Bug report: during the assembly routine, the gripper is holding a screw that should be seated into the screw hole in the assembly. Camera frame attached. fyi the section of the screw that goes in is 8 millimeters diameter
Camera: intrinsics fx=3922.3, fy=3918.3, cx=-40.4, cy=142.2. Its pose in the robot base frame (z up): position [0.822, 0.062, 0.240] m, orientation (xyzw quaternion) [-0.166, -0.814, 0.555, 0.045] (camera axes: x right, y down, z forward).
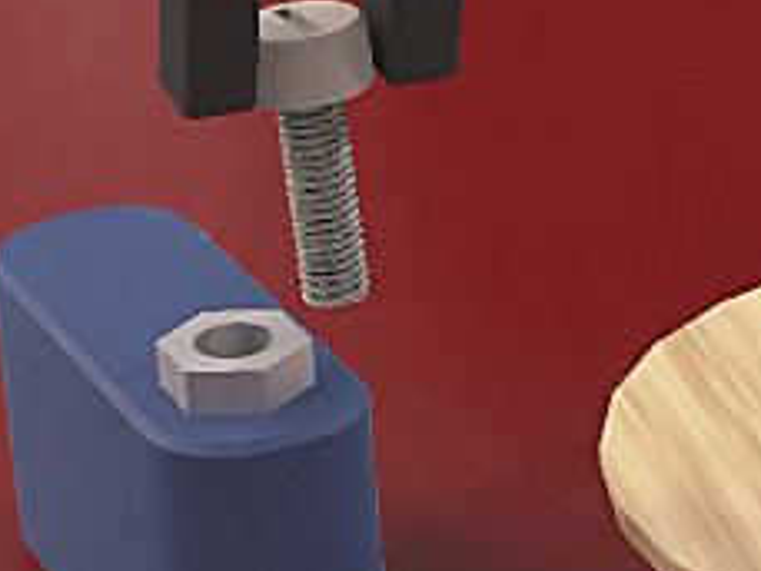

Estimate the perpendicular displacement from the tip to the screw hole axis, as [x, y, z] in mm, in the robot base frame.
[12.6, -1.0, 0.0]
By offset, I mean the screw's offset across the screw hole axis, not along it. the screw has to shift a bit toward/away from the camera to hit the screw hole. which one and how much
toward, 3.6 mm
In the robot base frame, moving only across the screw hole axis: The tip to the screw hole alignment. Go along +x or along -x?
+x
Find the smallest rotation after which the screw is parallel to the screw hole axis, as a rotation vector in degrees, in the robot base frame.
[-4, -2, 0]
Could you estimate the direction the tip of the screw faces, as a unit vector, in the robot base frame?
[-0.03, 0.06, -1.00]
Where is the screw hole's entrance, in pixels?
(233, 340)
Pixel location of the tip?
(336, 294)
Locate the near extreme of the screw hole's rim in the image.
(234, 358)
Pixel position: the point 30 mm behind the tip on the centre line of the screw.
(302, 50)
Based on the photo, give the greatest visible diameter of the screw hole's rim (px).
82 px
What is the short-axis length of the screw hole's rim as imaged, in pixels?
35 px
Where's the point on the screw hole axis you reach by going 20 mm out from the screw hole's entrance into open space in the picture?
(218, 180)
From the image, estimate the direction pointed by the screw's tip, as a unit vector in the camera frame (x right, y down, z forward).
[0.16, 0.93, 0.33]
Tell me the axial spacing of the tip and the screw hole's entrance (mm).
3.0 mm
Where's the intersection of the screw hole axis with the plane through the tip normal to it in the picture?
(231, 317)
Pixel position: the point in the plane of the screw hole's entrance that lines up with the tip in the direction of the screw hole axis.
(338, 318)
